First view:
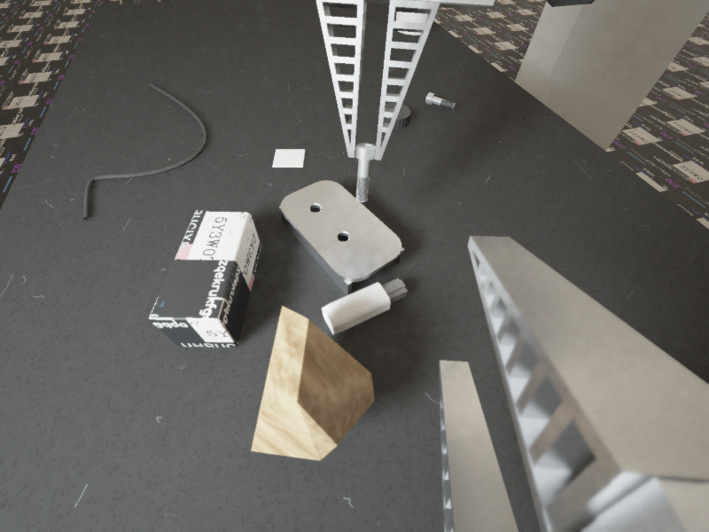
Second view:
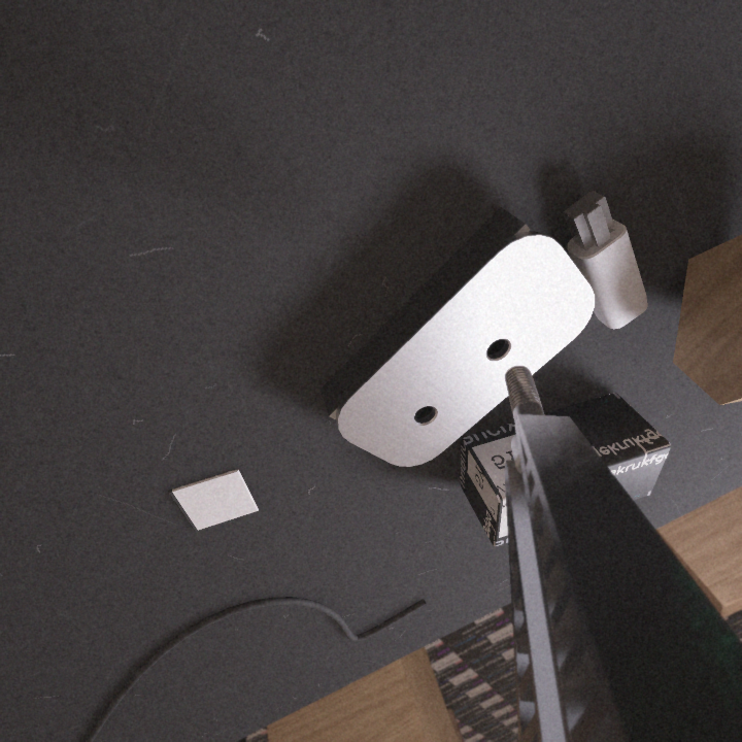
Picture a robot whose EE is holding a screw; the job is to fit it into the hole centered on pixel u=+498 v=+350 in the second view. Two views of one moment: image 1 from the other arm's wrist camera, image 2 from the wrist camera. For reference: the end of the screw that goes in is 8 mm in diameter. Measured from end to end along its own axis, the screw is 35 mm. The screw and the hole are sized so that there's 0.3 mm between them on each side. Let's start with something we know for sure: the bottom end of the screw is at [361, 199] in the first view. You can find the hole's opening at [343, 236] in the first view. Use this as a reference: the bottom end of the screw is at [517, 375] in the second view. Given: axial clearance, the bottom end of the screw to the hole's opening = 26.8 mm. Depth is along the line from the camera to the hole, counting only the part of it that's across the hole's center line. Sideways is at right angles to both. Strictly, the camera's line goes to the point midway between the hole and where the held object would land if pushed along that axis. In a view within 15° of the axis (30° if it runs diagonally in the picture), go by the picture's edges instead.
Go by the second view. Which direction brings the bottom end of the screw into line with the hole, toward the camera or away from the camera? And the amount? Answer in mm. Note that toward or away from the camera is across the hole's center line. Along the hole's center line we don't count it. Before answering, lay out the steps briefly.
The second view: tip at [517, 375], hole at [498, 350]
The first view: tip at [361, 199], hole at [343, 236]
Let g be the gap along the axis, d the offset away from the second view's camera, and s the offset to the right in the second view
s ≈ -0.6 mm
In the second view it looks 9.2 mm out along the axis: 0.73 g + 0.69 d = 9.2
In the first view it looks 24.0 mm out along the axis: 0.67 g - 0.38 d - 0.64 s = 24.0
Solving: g = 26.8 mm, d = -15.0 mm
Answer: away, 15.0 mm
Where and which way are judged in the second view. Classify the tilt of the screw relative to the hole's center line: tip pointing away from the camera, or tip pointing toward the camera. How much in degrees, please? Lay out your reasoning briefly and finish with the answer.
Tip at [517, 375]
10 mm back along its center line: [523, 397]
If it were straight, that would be at [535, 396]
The difference has a component of 5.0 px toward the camera
At about 2.23 px/mm, that's 5.0 / 2.23 = 2.2 mm
Its tail end leans asin(2.2 / 10) = 13° that way, so its tip points away from the camera
Answer: away, 13°
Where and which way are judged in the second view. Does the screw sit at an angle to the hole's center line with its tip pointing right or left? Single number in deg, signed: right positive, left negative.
15
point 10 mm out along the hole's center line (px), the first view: [343, 226]
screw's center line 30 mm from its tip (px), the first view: [365, 153]
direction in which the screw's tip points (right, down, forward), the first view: [-0.06, 0.83, 0.55]
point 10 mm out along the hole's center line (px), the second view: [512, 366]
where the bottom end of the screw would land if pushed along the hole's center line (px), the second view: [477, 327]
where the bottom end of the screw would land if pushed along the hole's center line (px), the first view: [360, 227]
